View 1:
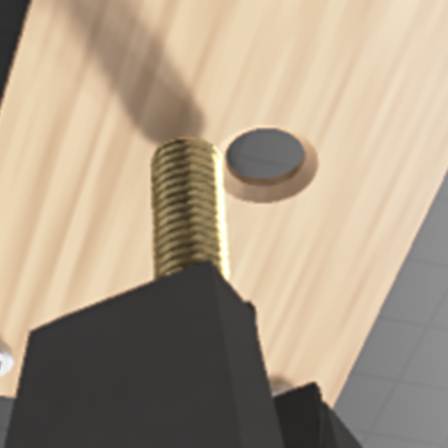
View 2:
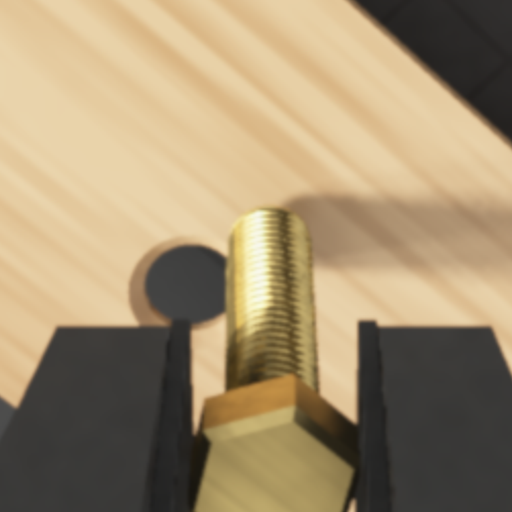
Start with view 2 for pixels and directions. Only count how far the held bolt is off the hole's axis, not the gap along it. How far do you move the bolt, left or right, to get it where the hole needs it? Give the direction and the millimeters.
5.6 mm left
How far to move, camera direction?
4.7 mm away from the camera.
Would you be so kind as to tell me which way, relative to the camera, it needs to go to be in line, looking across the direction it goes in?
Away from the camera
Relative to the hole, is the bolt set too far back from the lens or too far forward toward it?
Too far forward toward the lens, 4.7 mm.
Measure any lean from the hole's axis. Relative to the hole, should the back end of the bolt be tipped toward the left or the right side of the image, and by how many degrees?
Toward the right side, 2 degrees
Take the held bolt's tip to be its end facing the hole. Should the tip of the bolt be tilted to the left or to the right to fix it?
The tip should be tilted to the left.
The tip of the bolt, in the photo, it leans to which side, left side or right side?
right
